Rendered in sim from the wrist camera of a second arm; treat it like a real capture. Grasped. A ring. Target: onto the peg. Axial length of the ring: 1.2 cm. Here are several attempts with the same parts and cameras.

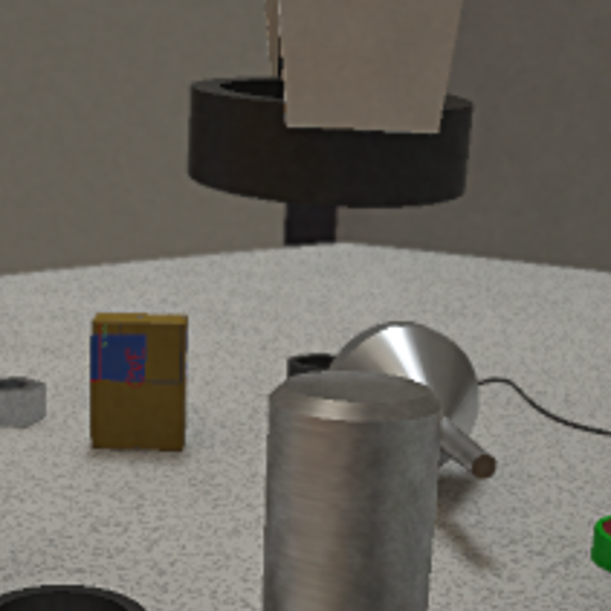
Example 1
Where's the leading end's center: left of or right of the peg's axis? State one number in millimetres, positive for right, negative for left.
-5.4
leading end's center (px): (326, 179)
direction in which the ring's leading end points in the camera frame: [-0.07, 0.94, 0.34]
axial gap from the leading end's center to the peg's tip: 28.0 mm

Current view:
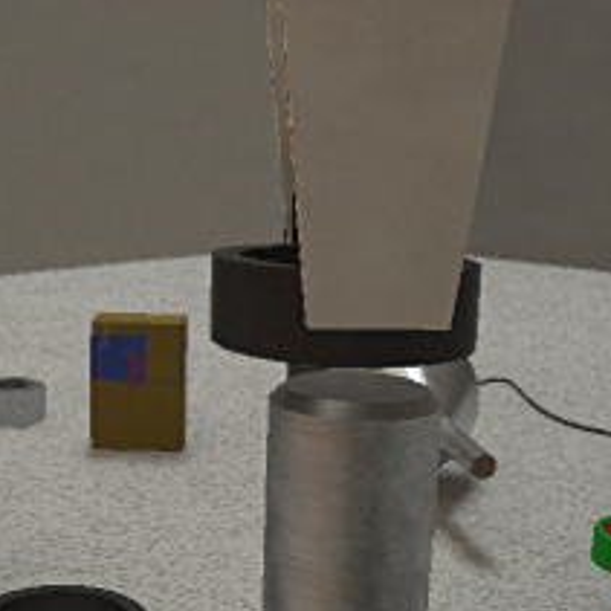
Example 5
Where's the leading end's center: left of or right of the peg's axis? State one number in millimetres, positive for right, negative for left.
-2.2
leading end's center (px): (342, 341)
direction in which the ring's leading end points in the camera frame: [-0.04, 0.98, 0.20]
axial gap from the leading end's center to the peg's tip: 6.0 mm

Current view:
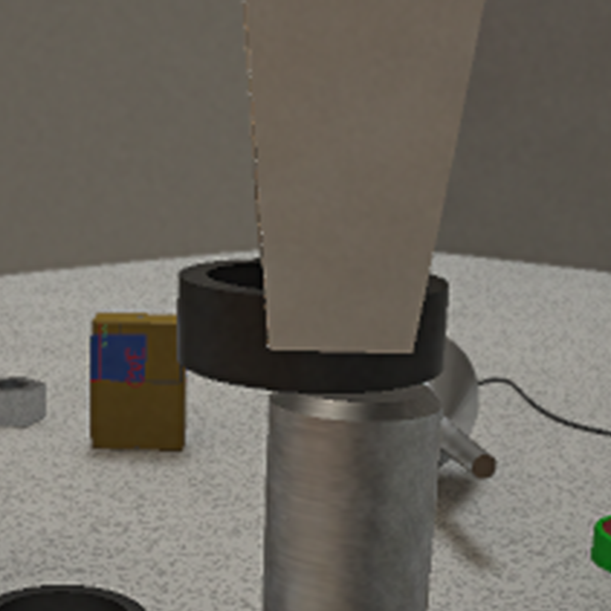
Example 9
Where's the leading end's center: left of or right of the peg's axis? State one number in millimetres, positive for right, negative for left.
-6.5
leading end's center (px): (310, 361)
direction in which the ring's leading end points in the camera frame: [-0.04, 0.97, 0.23]
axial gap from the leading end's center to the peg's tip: 3.3 mm
